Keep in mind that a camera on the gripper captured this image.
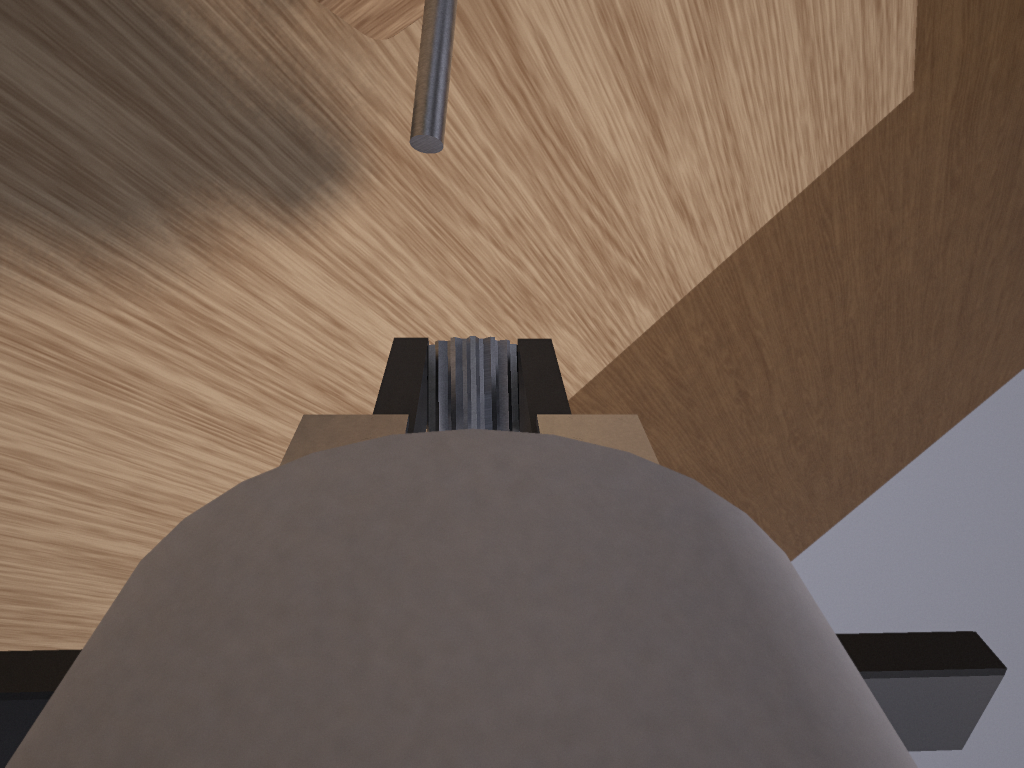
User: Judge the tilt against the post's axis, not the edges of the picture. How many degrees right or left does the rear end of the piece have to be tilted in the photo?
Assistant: 5° left.

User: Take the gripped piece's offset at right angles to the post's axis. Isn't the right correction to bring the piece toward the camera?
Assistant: Yes

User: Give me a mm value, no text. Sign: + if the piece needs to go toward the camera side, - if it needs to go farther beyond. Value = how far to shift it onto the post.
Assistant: 27

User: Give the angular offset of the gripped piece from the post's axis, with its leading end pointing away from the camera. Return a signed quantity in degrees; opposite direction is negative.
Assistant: 2

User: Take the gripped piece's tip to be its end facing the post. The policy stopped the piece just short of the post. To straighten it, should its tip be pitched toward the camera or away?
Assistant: Its tip should be pitched toward the camera.
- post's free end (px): [426, 144]
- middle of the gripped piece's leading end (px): [472, 348]
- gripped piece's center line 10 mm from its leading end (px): [473, 392]
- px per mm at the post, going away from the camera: 2.8
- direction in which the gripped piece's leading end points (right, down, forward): [-0.03, -0.98, 0.21]
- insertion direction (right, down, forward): [0.07, -0.98, 0.19]
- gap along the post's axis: 33 mm
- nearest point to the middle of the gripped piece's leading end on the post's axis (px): [409, 307]
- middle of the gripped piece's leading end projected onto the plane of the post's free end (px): [483, 213]
